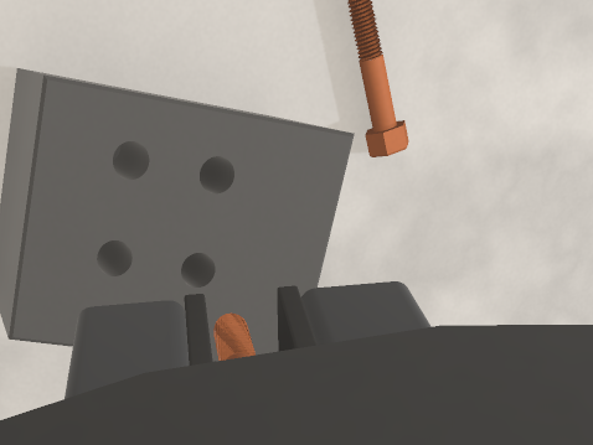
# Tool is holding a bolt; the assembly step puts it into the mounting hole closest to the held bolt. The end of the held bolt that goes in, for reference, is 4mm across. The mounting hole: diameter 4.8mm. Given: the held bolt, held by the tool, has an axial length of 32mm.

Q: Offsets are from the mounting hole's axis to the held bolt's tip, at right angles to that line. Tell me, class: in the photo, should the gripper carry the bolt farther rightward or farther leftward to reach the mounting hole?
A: It should carry it farther rightward.
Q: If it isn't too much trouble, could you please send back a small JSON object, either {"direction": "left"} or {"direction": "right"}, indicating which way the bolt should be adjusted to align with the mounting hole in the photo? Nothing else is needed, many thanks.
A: {"direction": "right"}
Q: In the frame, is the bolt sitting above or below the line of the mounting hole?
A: Below
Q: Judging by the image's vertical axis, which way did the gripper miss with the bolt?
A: Down
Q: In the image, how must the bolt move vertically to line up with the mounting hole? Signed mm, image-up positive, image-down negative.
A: +2 mm
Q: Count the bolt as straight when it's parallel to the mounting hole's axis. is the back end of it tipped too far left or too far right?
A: left
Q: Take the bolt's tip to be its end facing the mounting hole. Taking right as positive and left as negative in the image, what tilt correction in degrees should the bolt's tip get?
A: -13°
